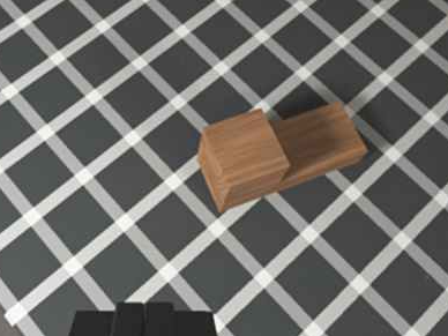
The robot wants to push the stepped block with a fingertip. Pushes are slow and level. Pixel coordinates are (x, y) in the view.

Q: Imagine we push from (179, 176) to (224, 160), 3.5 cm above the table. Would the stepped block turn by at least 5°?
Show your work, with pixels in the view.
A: In the view, it goes mostly right.
The center of mass is at (265, 156). Projected to the push's height, it's at (272, 143).
The push's line passes through the center of mass.
Pushing right, through the center of mass, slides it with almost no turn.
Answer: No.
